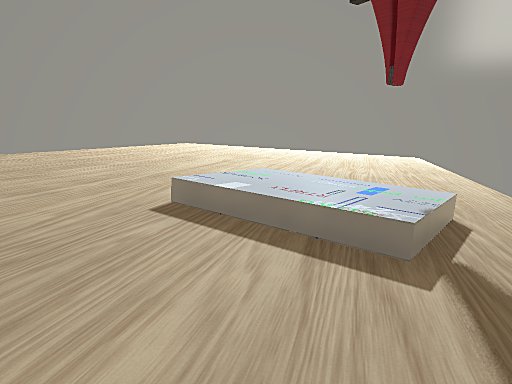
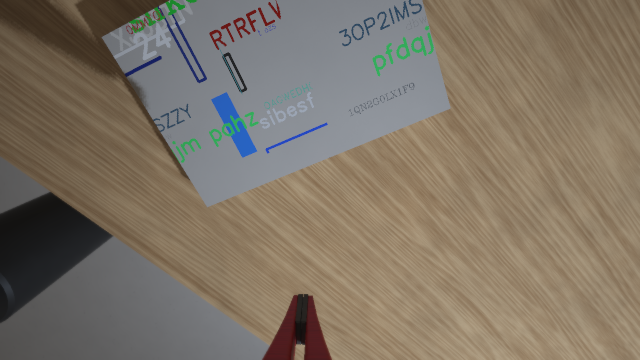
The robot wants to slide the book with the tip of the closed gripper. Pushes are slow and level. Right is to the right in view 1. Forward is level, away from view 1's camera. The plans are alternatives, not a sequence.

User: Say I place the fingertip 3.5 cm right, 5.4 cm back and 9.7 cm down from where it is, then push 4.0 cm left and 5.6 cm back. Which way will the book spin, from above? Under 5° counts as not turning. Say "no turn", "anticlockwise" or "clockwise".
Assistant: clockwise

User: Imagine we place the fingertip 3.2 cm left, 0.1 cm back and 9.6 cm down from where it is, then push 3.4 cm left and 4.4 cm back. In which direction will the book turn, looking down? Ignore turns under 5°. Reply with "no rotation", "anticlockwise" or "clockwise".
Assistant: no rotation

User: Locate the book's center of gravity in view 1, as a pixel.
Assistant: (310, 197)
